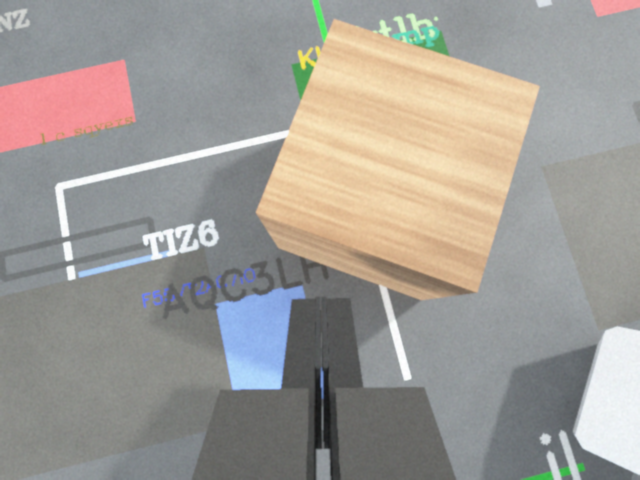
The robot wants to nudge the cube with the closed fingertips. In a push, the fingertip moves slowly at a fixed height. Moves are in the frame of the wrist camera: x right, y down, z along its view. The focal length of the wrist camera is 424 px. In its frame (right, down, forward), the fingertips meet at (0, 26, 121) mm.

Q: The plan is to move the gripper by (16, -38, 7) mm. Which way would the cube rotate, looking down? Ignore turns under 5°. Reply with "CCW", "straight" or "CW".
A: straight

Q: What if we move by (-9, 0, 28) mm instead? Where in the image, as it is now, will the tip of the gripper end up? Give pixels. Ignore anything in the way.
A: (295, 314)

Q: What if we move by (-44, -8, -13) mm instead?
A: (148, 310)
